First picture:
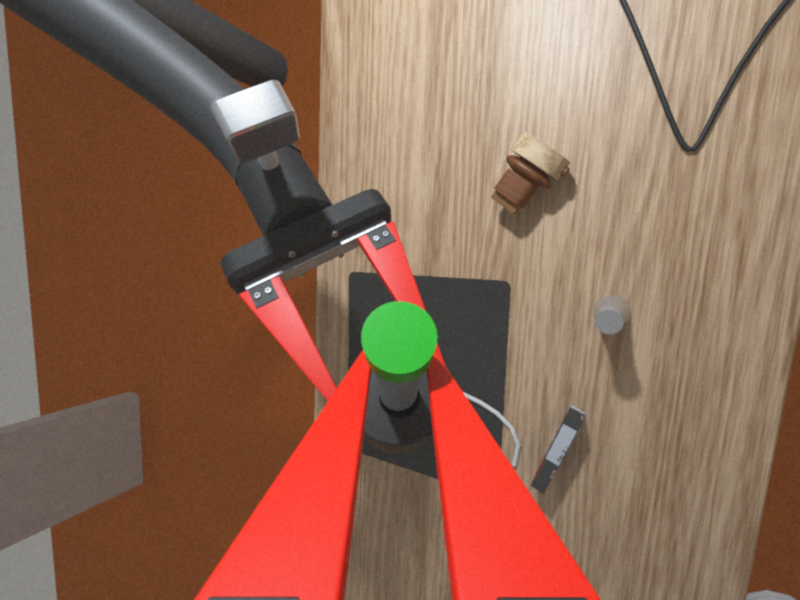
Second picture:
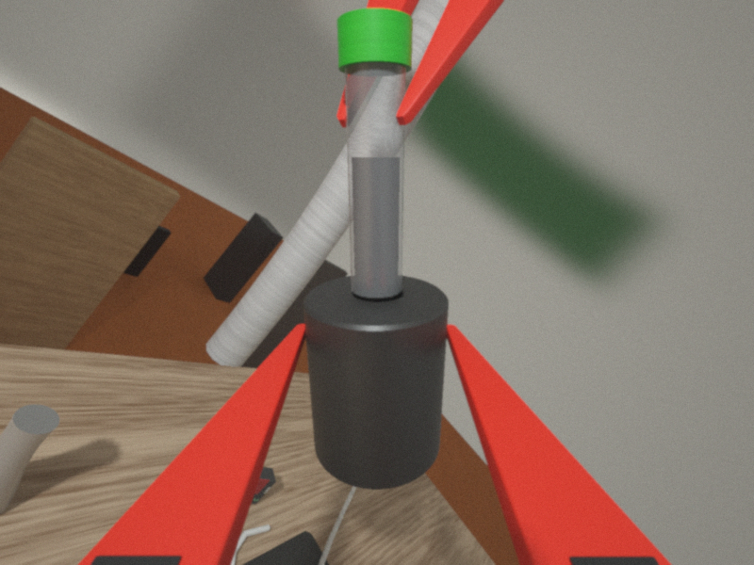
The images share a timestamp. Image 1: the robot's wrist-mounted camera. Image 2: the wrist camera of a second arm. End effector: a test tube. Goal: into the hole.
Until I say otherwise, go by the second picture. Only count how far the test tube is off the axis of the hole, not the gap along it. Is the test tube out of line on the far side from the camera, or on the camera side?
On the camera side, 2.9 mm.
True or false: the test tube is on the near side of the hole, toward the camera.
True
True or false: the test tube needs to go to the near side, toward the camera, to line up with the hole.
False
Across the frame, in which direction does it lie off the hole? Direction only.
left
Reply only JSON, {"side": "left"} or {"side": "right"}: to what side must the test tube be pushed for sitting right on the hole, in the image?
{"side": "right"}
